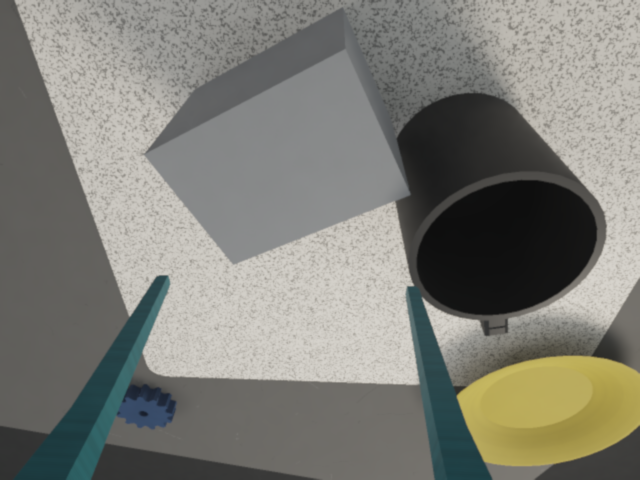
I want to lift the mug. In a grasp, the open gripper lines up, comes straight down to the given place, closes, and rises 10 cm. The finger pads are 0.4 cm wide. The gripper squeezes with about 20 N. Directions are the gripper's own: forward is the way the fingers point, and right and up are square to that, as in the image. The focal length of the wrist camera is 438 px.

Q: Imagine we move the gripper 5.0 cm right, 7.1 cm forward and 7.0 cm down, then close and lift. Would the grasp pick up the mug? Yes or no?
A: No

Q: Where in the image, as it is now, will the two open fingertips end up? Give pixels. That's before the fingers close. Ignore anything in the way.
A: [327, 290] and [463, 297]

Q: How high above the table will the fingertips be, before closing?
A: 6.2 cm

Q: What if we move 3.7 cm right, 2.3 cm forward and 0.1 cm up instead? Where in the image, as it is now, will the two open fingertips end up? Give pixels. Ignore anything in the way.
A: [296, 235] and [505, 244]

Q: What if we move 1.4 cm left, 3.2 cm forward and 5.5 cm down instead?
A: [183, 321] and [347, 328]
